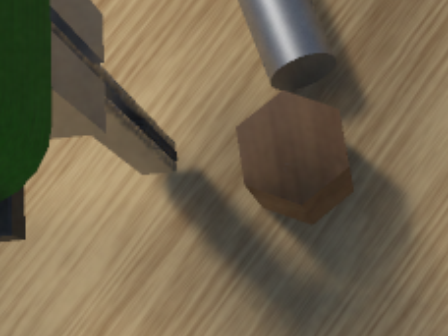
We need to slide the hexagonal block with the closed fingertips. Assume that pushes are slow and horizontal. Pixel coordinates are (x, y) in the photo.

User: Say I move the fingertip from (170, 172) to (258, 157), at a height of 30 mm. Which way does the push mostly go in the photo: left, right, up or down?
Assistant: right

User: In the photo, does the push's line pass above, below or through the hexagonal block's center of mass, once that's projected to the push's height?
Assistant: Through it

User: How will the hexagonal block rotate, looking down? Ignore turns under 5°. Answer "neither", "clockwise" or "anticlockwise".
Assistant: neither
